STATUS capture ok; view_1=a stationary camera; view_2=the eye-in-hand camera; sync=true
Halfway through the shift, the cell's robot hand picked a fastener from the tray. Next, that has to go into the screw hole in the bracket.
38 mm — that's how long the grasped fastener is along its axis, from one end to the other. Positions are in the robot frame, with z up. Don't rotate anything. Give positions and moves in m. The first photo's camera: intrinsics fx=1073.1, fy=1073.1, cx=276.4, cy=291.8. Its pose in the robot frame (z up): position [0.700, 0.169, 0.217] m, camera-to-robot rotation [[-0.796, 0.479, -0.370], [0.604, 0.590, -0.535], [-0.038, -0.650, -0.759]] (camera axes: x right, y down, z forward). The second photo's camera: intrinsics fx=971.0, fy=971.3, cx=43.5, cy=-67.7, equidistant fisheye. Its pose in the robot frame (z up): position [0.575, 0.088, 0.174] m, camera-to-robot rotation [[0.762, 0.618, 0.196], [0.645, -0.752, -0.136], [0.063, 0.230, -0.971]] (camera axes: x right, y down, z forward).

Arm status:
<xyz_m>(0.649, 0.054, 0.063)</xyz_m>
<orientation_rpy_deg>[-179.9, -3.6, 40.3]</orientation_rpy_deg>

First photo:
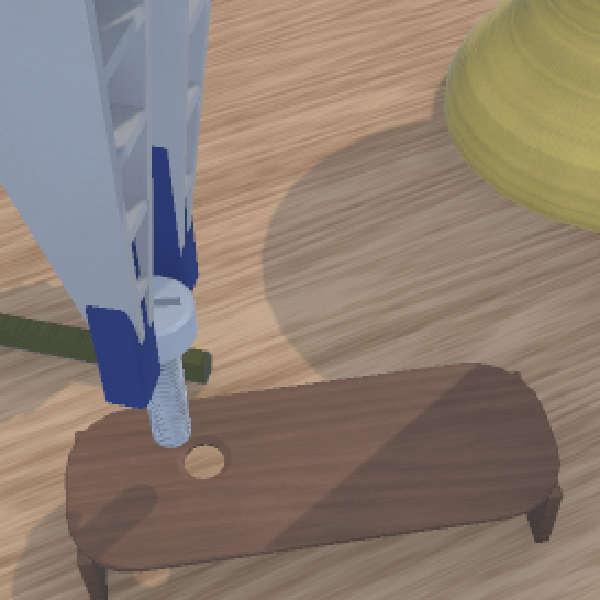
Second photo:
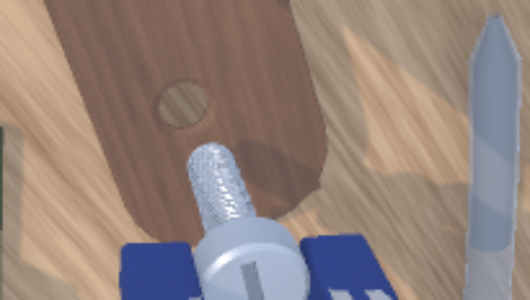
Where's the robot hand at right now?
(0.649, 0.054, 0.063)

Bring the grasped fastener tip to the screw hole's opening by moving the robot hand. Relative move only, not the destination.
(-0.005, 0.002, -0.012)

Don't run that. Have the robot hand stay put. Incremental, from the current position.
(0.000, 0.000, 0.000)

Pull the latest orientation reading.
[-179.9, -3.6, 40.3]
